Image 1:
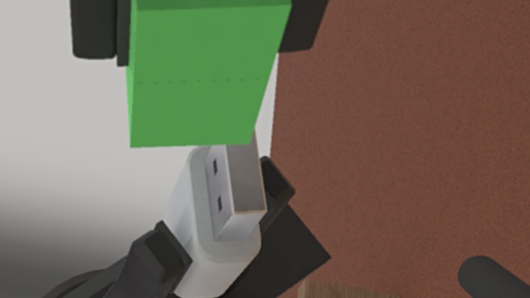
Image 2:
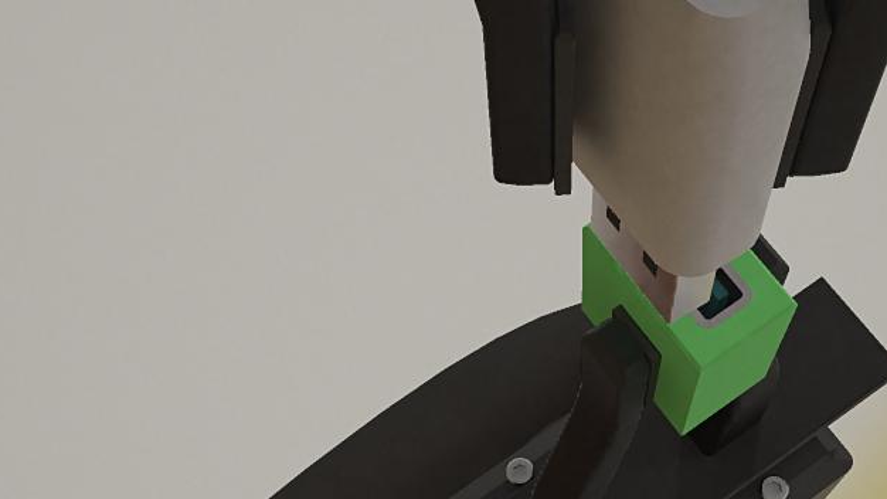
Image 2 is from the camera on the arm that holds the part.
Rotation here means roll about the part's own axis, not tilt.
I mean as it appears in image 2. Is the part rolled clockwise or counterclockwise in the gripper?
Counterclockwise

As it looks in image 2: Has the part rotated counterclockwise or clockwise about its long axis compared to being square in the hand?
Counterclockwise

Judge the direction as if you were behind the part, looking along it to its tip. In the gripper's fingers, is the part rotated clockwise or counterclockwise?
Counterclockwise

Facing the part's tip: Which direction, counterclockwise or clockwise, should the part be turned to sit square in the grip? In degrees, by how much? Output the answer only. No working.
31° counterclockwise
